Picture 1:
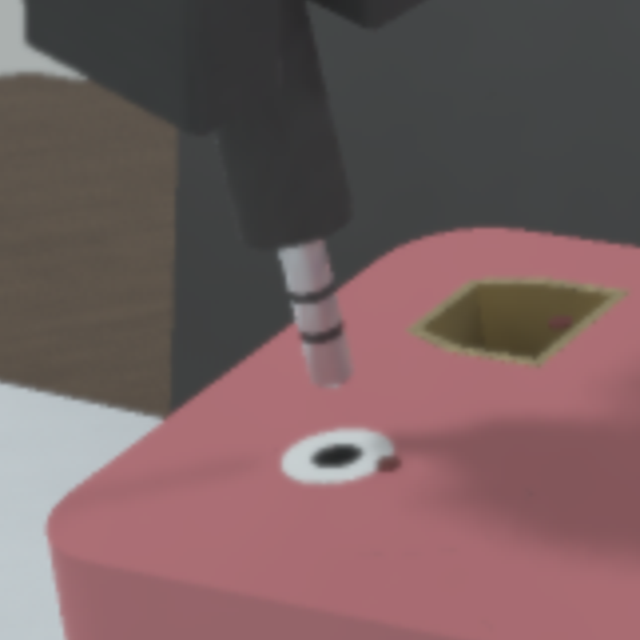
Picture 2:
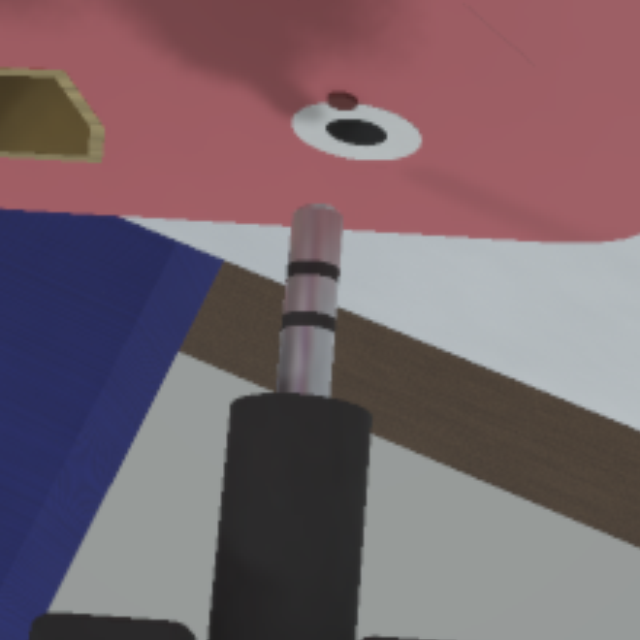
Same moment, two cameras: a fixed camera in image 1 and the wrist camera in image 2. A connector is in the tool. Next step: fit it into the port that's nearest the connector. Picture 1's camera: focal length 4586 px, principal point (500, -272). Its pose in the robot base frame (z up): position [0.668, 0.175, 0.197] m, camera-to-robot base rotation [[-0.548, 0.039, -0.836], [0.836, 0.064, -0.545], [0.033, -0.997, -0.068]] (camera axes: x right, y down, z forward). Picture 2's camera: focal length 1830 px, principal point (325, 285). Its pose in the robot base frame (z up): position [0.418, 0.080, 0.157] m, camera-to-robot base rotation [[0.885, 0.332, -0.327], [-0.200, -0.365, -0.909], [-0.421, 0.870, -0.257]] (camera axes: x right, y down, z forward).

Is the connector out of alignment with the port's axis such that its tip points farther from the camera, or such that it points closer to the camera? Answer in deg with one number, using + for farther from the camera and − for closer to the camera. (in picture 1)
1
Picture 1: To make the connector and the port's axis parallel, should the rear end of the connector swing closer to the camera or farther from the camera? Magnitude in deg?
Farther, 1°
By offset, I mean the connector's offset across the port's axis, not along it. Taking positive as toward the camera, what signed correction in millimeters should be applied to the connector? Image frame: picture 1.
+2.0 mm
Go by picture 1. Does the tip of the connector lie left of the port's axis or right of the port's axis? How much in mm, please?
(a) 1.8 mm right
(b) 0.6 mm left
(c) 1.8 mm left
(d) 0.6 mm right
d
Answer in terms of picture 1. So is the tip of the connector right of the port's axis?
Yes
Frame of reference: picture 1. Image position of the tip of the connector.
(333, 380)
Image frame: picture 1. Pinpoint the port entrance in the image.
(337, 456)
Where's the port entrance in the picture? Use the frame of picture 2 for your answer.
(356, 131)
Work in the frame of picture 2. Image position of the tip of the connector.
(318, 209)
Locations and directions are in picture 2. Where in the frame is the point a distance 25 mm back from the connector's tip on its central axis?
(286, 581)
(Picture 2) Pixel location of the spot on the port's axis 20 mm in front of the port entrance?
(311, 414)
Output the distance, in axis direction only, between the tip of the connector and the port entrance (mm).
5.5 mm
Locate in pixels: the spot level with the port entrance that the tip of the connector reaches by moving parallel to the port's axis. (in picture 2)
(330, 135)
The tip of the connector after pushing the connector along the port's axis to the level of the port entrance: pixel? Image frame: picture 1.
(343, 444)
